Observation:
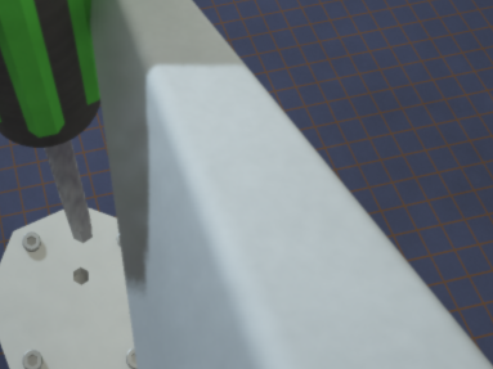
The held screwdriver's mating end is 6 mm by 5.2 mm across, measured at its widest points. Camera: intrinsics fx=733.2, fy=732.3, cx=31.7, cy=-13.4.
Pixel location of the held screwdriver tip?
(82, 232)

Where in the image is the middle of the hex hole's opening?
(81, 276)

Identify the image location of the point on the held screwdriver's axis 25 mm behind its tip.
(73, 199)

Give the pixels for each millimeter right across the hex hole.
2.8

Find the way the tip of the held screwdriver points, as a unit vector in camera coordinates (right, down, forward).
[0.15, 0.59, 0.79]

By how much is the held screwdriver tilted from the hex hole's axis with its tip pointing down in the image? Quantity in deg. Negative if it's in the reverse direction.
0.2

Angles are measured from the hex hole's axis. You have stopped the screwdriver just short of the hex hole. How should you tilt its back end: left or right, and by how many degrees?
Right, 5.9°

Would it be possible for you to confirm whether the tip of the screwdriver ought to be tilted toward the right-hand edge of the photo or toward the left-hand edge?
It ought to be tilted toward the left-hand edge.

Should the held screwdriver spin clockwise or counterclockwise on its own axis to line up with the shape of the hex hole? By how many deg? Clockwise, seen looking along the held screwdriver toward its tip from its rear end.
0.2° clockwise

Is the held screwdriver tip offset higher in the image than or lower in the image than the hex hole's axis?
lower

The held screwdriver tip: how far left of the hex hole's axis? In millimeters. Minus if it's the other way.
0.3
